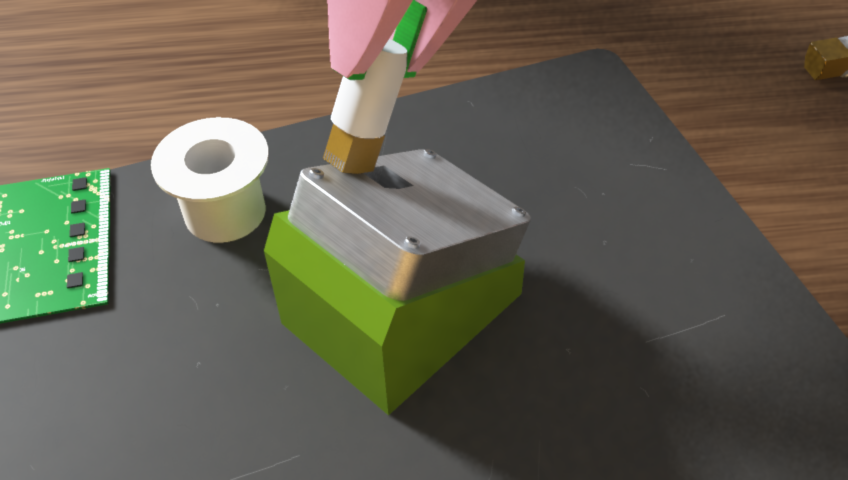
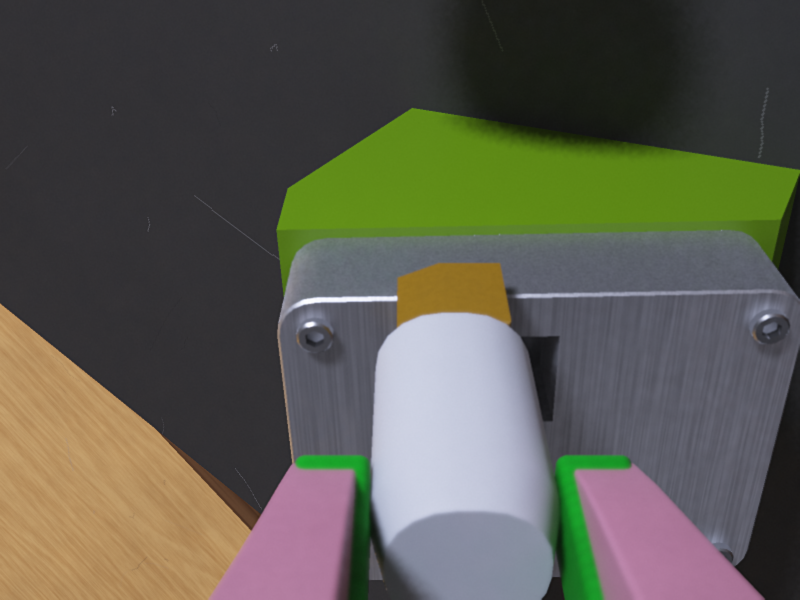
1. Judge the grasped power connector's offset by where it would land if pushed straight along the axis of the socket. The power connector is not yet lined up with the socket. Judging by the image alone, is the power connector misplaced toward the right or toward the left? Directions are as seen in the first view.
Toward the left
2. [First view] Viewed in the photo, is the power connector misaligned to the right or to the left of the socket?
Left
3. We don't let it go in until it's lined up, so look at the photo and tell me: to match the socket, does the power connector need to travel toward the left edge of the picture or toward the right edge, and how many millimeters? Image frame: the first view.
Toward the right edge, 15.4 mm
